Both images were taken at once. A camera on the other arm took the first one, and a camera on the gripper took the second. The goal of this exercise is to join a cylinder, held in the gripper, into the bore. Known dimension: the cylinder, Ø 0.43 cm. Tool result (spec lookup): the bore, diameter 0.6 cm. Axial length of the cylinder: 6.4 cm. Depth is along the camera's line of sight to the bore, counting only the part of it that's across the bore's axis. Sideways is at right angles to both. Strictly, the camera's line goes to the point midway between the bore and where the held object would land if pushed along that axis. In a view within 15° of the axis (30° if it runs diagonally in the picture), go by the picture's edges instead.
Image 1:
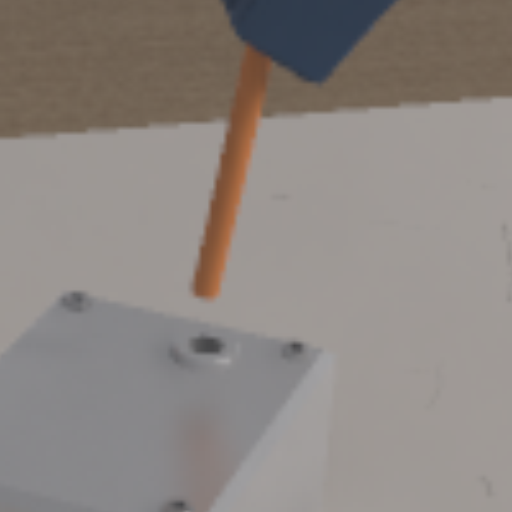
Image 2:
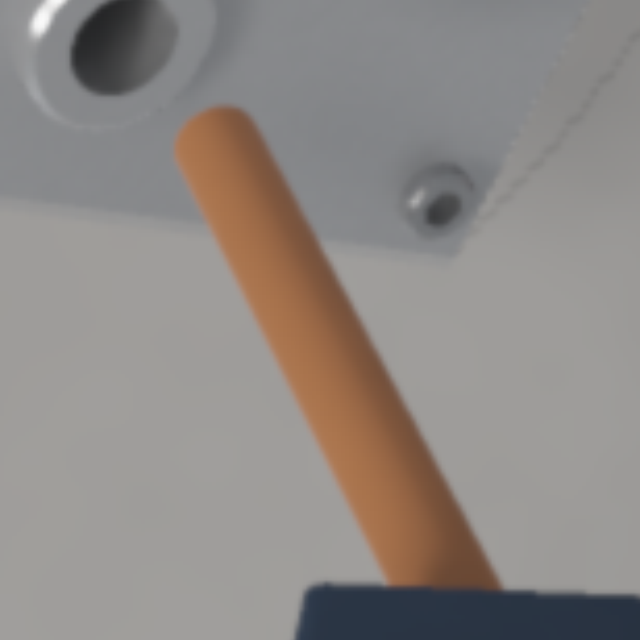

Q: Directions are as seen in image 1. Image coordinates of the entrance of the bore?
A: (205, 345)
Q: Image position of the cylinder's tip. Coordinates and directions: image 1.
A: (204, 293)
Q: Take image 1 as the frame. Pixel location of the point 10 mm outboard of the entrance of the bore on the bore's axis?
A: (209, 288)
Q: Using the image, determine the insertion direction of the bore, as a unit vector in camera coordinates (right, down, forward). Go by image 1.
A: [-0.06, 0.84, 0.54]
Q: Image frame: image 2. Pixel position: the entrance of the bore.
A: (124, 44)
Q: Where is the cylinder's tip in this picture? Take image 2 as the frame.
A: (214, 139)
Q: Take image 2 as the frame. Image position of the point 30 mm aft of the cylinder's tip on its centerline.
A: (420, 537)
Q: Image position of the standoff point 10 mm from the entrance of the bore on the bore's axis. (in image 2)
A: (210, 153)
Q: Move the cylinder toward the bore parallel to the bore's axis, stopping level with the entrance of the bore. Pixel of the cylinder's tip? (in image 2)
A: (136, 40)
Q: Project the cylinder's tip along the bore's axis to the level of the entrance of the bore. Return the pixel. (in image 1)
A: (201, 345)
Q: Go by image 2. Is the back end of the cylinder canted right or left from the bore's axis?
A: left
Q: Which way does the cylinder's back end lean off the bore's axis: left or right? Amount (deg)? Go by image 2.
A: left, 7.1°
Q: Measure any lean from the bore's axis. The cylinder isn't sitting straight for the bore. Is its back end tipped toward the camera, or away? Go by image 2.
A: Toward
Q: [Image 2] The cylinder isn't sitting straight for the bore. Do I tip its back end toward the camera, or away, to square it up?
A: Away
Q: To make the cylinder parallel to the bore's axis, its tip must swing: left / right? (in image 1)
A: right
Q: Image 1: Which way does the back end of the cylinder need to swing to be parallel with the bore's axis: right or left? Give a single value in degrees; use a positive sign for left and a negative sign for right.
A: 8.5
